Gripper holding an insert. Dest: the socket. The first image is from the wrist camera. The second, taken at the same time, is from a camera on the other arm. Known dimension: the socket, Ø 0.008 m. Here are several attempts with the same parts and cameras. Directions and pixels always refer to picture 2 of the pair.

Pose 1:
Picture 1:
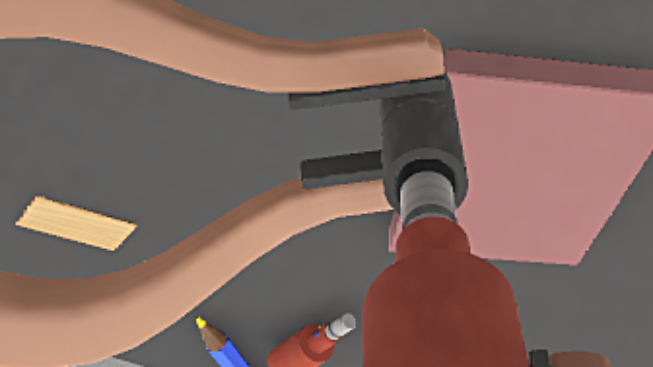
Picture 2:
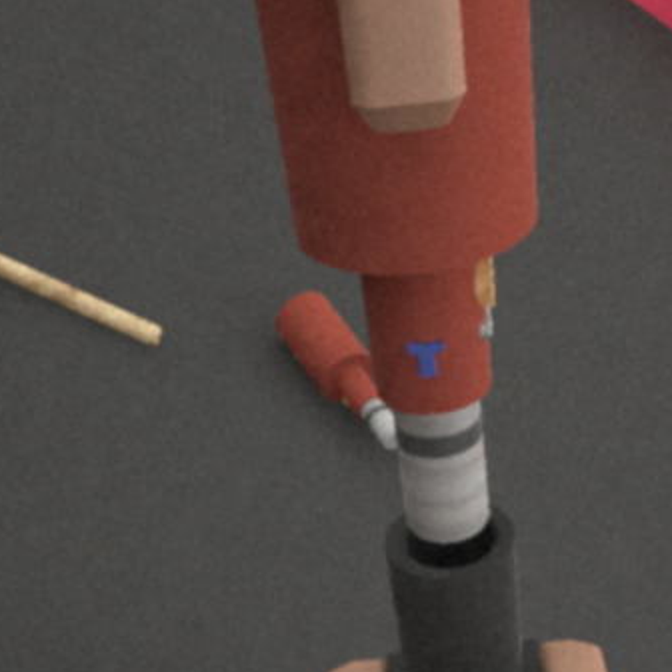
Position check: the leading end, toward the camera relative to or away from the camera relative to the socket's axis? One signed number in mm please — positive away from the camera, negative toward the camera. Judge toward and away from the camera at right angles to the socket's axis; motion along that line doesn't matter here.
0
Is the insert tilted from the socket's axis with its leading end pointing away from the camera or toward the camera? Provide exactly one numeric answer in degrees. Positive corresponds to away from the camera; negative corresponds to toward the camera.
0
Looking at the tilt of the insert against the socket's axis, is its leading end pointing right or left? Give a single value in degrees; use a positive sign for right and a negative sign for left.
0
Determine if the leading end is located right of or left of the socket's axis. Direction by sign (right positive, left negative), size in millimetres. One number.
0
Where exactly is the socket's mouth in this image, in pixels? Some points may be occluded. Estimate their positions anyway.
[449, 536]
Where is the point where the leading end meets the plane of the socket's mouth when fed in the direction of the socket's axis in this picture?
[450, 536]
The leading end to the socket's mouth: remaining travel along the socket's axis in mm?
2 mm

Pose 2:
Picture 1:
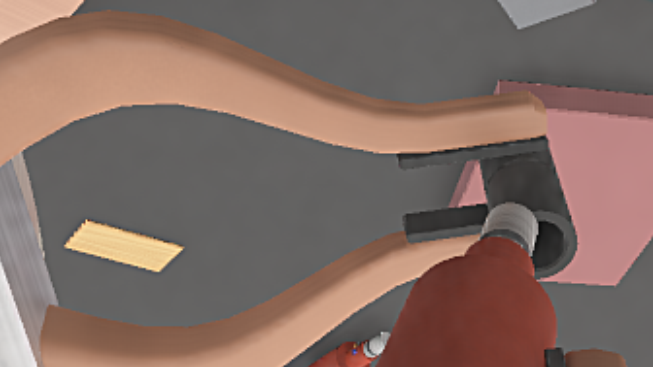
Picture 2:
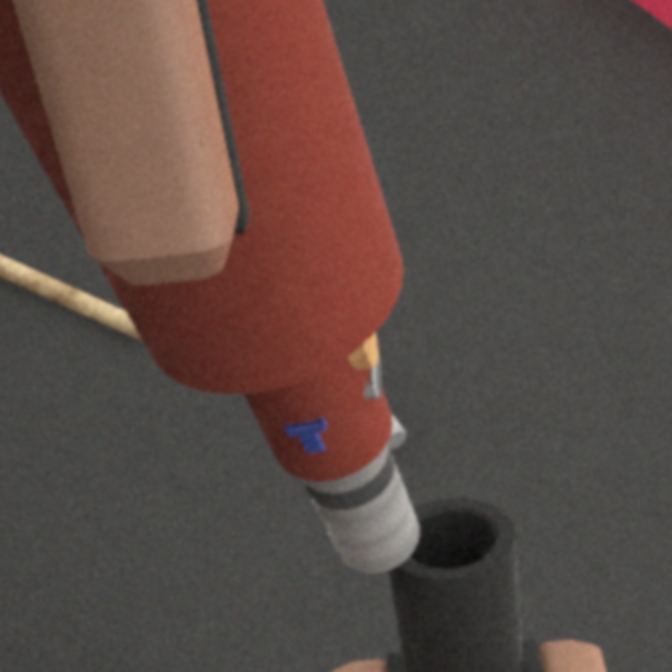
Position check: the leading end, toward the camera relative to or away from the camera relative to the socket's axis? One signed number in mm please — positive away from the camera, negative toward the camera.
-3
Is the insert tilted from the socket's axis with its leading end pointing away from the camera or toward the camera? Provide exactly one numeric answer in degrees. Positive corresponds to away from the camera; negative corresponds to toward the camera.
14
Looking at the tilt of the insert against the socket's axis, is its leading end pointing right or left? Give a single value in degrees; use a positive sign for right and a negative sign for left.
9
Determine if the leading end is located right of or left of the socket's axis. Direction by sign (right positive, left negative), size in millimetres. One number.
-6
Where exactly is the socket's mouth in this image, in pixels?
[449, 536]
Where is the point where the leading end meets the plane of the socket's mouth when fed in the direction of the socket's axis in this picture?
[383, 570]
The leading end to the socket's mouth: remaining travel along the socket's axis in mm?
3 mm

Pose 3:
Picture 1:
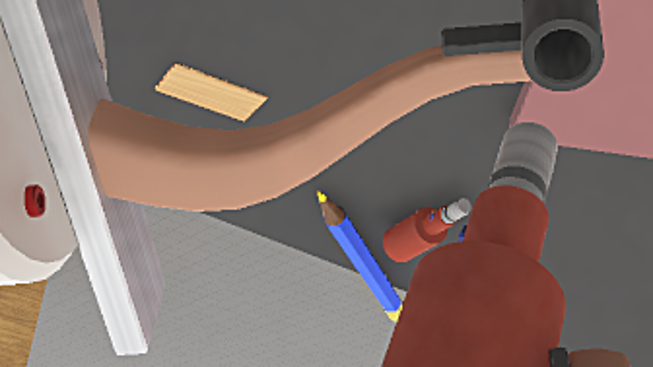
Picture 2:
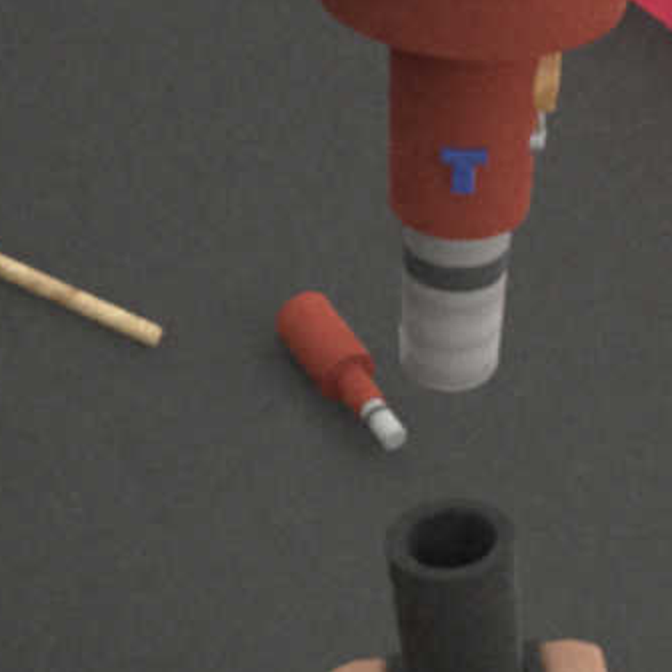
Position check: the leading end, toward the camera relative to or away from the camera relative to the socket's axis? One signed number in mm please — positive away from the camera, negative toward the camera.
-5
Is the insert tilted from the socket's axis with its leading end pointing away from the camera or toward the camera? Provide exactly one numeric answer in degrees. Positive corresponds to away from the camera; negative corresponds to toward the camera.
11
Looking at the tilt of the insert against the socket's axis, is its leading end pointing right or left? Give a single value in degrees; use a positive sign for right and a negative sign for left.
-7
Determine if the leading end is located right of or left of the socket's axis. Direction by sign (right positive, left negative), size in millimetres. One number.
1
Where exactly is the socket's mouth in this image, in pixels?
[449, 536]
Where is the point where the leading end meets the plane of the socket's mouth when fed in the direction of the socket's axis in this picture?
[469, 569]
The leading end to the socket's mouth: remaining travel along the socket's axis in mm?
20 mm

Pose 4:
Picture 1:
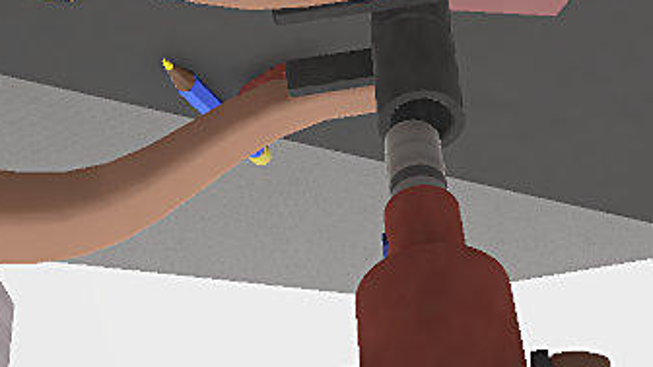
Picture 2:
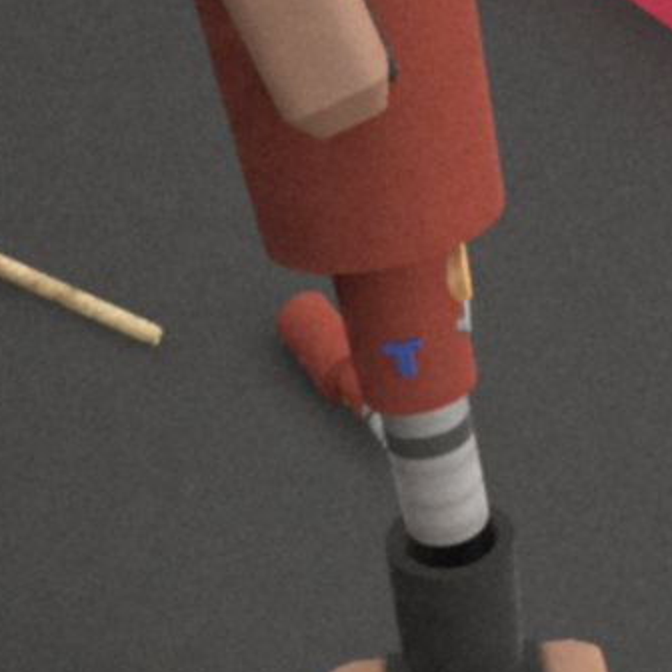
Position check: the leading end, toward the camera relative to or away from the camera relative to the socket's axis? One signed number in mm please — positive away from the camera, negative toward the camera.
-1
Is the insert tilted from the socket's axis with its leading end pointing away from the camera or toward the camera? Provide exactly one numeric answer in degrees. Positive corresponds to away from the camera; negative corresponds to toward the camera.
-1
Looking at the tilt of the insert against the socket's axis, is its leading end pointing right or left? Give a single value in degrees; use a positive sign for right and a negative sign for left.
5
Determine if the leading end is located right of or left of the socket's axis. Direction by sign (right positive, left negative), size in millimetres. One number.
0
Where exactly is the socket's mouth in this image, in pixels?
[449, 536]
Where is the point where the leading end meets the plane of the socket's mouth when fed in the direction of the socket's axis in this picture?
[450, 547]
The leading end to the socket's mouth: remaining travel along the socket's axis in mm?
3 mm

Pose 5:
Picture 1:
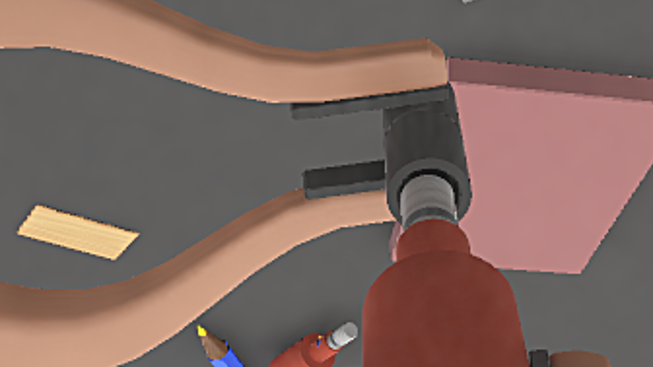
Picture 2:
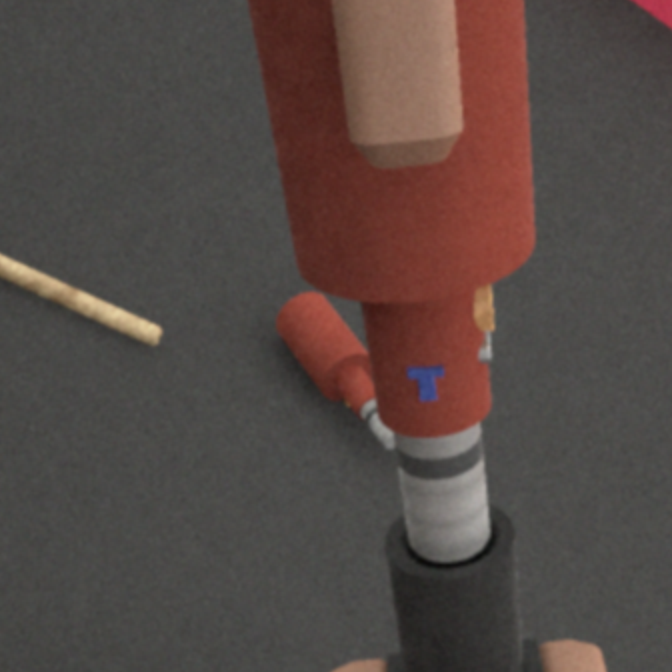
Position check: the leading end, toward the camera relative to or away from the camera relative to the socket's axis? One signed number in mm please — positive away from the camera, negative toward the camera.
0
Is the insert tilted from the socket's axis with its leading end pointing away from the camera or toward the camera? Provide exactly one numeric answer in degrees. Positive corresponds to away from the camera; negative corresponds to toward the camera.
0
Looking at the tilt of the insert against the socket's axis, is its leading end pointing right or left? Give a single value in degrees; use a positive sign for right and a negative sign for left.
0
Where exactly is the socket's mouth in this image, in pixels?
[449, 536]
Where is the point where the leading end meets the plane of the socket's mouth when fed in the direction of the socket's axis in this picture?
[449, 538]
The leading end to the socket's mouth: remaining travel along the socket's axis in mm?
0 mm

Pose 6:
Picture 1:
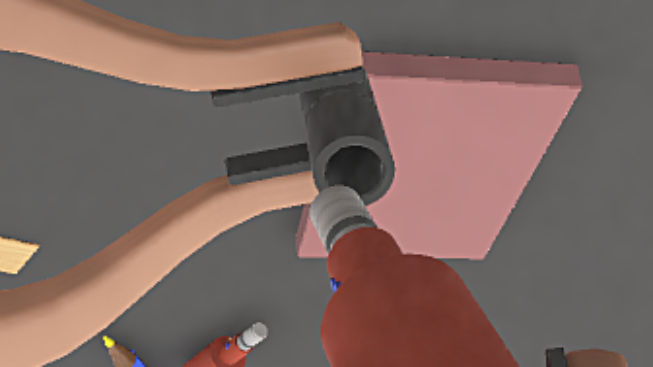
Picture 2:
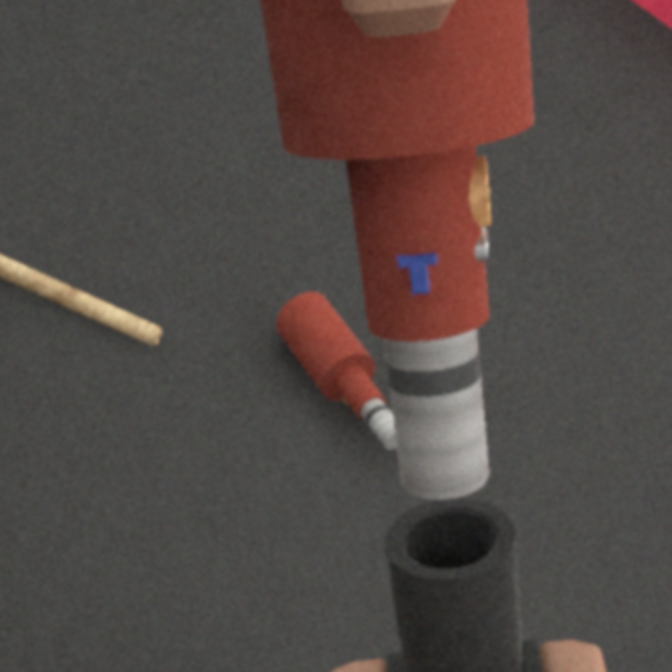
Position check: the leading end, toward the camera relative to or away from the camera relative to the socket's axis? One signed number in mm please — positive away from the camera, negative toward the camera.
-3
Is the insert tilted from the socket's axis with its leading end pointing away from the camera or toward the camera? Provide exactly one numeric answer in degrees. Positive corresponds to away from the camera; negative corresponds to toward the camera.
-9
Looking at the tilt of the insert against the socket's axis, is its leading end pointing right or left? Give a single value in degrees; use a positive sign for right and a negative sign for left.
0
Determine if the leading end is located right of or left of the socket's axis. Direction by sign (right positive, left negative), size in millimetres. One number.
0
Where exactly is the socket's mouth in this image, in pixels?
[449, 536]
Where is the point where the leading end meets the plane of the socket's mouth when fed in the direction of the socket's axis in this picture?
[454, 561]
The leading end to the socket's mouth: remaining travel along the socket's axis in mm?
8 mm
